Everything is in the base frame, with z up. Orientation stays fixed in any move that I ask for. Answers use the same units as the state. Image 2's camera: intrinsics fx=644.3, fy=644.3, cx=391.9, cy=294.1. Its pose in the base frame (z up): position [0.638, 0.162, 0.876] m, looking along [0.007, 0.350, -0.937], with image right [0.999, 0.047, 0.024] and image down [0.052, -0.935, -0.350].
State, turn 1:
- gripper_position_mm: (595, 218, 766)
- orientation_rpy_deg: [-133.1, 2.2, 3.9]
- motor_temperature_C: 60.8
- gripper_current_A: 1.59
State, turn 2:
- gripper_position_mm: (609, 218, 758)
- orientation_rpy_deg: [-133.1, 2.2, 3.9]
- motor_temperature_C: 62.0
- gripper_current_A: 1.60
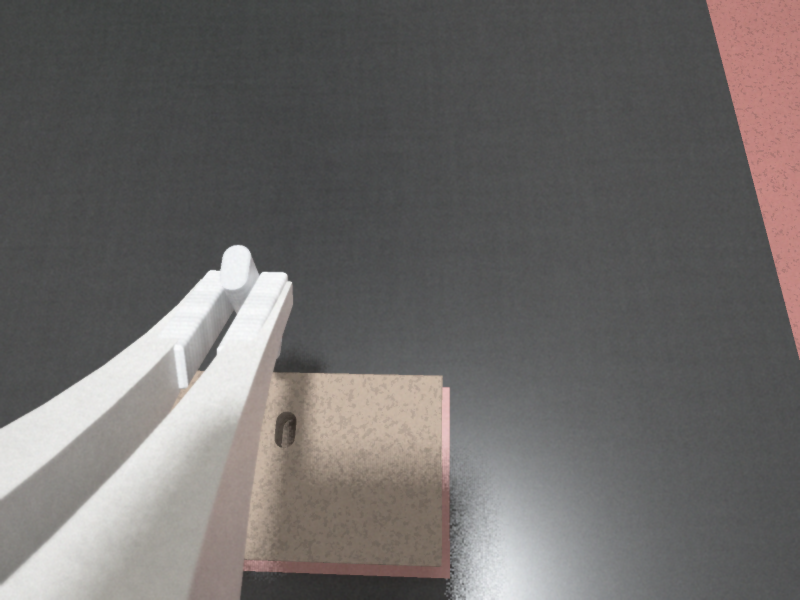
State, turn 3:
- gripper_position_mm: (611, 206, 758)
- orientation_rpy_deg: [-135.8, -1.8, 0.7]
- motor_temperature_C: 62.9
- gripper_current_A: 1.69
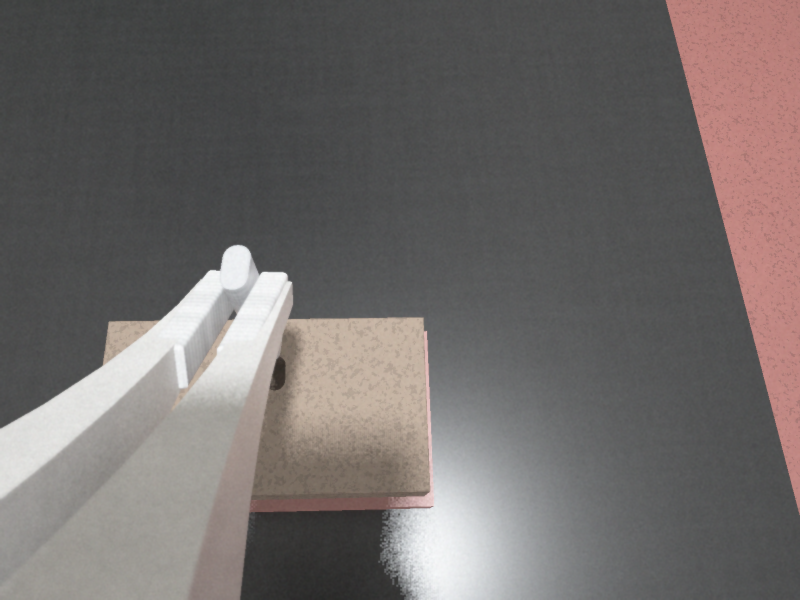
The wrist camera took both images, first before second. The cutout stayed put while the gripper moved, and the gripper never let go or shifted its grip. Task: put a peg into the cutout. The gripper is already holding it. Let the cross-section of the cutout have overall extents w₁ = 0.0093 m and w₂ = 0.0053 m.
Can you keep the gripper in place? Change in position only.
(0, 0, 0)
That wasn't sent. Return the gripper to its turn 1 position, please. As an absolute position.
(595, 218, 766)
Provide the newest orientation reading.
[-135.8, -1.8, 0.7]
